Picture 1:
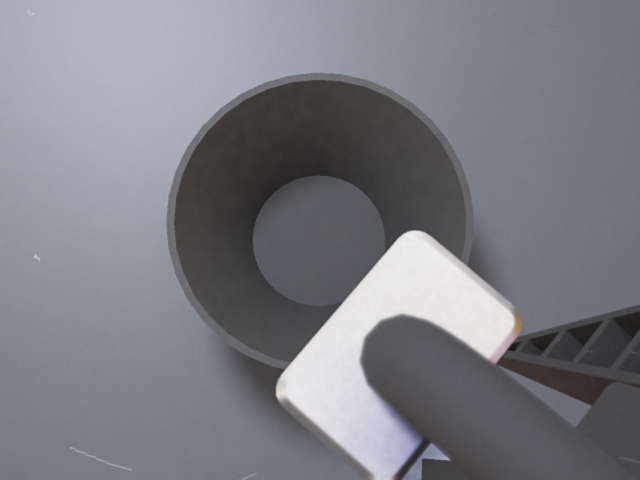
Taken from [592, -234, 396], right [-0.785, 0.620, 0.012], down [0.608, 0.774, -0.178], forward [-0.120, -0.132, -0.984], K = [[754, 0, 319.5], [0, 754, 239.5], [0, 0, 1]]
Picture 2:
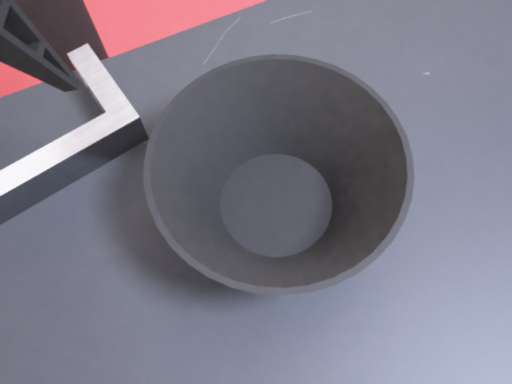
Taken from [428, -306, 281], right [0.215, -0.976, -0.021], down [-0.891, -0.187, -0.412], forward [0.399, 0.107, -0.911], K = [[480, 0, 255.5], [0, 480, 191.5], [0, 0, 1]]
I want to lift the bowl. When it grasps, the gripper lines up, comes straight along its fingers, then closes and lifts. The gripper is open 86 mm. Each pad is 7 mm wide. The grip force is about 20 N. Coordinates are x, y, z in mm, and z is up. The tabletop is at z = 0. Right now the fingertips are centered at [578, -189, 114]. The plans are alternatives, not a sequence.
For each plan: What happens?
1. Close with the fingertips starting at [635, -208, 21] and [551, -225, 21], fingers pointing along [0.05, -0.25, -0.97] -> A finger hits the bowl on the way in.
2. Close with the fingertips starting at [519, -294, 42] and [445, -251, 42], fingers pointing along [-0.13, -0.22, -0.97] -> It swings in the fingers, since they grip too far from its center of mass.
